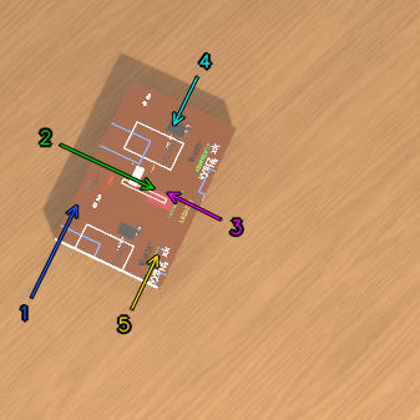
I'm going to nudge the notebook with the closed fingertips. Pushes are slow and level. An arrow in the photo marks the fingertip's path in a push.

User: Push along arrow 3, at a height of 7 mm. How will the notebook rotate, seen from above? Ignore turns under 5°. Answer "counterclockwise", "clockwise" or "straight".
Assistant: straight
